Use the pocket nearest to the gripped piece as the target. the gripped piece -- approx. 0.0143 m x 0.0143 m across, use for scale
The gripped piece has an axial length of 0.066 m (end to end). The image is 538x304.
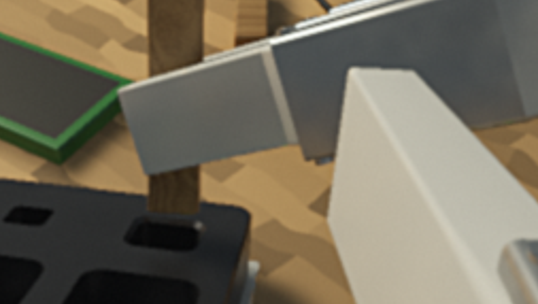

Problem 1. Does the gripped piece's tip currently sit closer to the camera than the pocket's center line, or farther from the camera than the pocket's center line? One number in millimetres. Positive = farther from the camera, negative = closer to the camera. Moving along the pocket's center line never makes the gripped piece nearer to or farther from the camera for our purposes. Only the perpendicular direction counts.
-3
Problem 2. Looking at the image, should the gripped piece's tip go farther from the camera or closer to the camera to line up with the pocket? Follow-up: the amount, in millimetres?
3 mm farther
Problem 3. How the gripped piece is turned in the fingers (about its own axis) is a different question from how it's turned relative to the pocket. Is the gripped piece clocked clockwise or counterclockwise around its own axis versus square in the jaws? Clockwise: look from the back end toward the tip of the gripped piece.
Counterclockwise
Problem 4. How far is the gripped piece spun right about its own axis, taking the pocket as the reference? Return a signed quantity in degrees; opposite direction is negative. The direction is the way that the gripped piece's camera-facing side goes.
7
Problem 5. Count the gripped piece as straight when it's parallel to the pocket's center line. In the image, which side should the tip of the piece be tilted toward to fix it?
Left
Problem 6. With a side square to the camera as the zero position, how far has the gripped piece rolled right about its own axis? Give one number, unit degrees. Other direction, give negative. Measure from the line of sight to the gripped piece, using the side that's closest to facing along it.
-4
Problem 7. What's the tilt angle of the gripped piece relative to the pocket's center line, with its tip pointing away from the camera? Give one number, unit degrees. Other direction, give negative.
1
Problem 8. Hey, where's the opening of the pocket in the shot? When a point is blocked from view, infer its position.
(164, 232)
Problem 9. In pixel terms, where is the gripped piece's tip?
(174, 204)
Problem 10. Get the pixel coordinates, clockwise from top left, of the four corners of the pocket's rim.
(140, 216), (202, 223), (190, 251), (125, 242)
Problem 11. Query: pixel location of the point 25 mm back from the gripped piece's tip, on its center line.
(175, 122)
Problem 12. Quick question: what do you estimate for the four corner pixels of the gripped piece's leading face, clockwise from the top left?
(154, 194), (197, 196), (195, 214), (150, 212)
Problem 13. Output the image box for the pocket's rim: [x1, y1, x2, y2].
[125, 216, 202, 251]
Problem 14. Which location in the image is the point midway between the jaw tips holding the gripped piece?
(162, 117)
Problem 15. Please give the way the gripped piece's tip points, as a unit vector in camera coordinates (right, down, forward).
[0.00, 0.93, 0.36]
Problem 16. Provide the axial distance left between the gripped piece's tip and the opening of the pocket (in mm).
11
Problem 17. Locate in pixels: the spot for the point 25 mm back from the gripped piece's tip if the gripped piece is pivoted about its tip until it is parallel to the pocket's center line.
(177, 121)
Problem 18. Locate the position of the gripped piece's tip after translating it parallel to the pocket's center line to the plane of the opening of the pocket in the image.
(173, 237)
